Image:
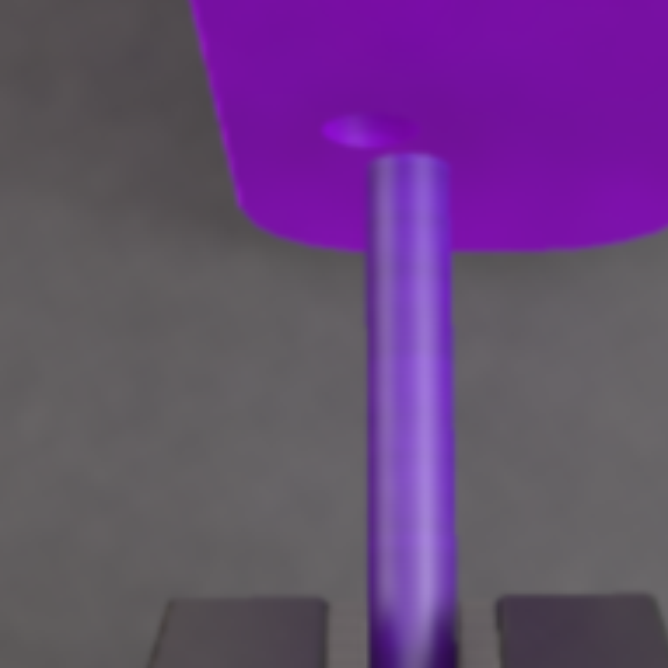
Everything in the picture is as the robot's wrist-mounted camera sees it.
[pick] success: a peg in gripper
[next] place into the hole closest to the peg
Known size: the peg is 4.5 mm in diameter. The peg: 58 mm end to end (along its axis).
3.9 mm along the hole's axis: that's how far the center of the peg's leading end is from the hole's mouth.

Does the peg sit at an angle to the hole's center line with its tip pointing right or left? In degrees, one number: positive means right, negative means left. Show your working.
Tip at (407, 168)
20 mm back along its center line: (411, 539)
If it were straight, that would be at (411, 539)
The difference has a component of 0.0 px right
At about 19.61 px/mm, that's 0.0 / 19.61 = 0.0 mm
Its back end leans asin(0.0 / 20) = 0° that way
Answer: 0
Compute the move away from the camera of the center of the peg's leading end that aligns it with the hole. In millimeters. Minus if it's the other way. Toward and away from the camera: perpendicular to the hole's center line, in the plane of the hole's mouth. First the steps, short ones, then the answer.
Tip at (407, 168), hole at (371, 130)
Gap along the axis ≈ 3.9 mm
Pushed straight in, it lands at (407, 100)
Its miss has a component of 29.9 px towards the camera
Scale that way ≈ 6.25 px/mm
Offset = 29.9 / 6.25 = 4.8 mm
Answer: 4.8
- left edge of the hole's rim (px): (323, 130)
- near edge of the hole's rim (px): (370, 113)
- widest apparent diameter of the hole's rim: 96 px
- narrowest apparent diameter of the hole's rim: 33 px
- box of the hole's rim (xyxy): [323, 113, 419, 146]
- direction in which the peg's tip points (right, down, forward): [-0.01, -0.94, 0.35]
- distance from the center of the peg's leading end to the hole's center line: 5.2 mm
